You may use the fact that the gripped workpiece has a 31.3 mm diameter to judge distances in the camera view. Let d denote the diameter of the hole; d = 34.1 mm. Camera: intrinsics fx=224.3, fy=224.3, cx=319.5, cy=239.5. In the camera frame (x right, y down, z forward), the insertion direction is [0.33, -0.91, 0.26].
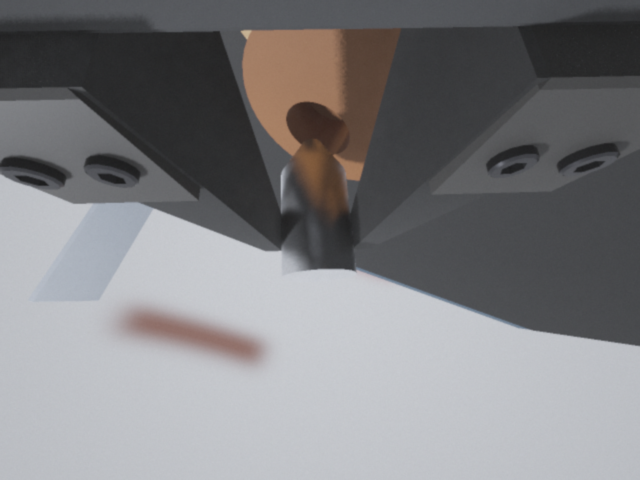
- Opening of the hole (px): [317, 131]
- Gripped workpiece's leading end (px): [311, 146]
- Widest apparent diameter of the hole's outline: 69 px
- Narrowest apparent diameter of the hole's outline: 46 px
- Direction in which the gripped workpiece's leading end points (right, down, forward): [-0.06, -0.95, 0.31]
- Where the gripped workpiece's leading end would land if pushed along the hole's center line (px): [316, 135]
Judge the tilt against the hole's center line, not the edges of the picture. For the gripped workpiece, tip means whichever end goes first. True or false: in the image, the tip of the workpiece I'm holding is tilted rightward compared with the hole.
False
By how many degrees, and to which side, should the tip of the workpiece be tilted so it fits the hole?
20.8° to the right
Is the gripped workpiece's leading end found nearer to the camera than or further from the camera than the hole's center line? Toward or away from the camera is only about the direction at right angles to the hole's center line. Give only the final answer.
Further
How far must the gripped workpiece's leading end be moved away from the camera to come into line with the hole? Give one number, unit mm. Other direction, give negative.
-3.1
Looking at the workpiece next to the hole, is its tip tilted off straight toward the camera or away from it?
Its tip is tilted off away from the camera.
